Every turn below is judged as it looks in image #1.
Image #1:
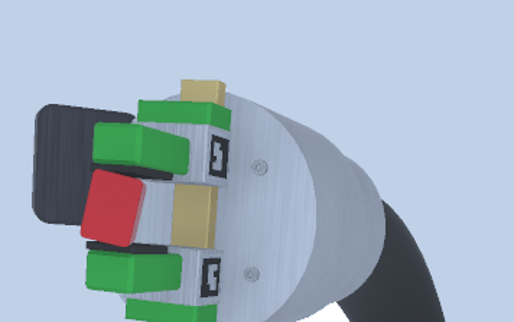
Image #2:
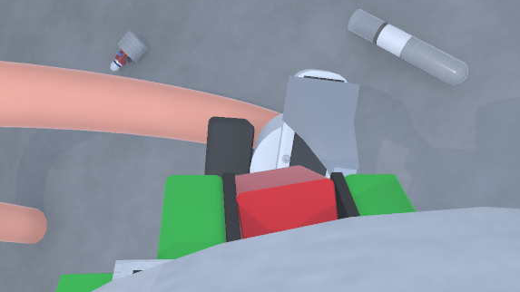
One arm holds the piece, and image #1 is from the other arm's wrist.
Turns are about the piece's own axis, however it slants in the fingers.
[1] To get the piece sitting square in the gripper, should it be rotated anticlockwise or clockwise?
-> anticlockwise
